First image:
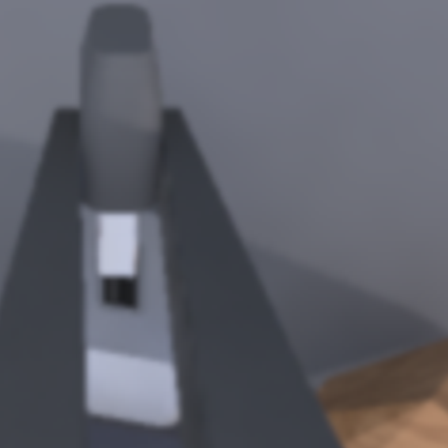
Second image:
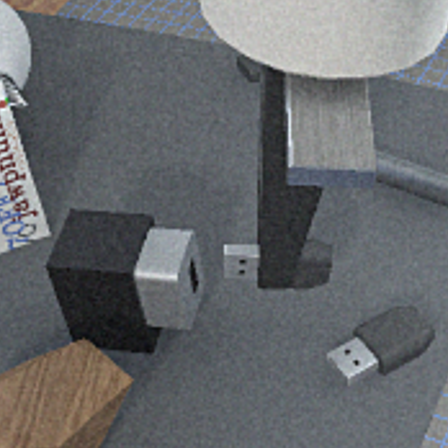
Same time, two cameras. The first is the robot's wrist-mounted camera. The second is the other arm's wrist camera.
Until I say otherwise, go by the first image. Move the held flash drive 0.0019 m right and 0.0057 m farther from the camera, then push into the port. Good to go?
Not yet. Swing the held flash drive's rear end 15° right and 6° closer to the camera, pivoting on its leading end. Then make that move, and push it straight in.
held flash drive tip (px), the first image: (115, 249)
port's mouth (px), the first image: (120, 273)
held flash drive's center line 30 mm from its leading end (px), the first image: (120, 56)
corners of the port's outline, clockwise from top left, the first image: (104, 238), (138, 245), (138, 310), (102, 304)
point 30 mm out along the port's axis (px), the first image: (180, 123)
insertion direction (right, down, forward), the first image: [-0.20, 0.72, 0.66]
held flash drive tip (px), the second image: (224, 261)
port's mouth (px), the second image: (193, 276)
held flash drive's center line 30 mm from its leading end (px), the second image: (317, 264)
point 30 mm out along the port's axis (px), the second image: (284, 285)
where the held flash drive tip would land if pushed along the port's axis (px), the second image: (194, 258)
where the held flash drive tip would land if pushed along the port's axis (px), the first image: (97, 295)
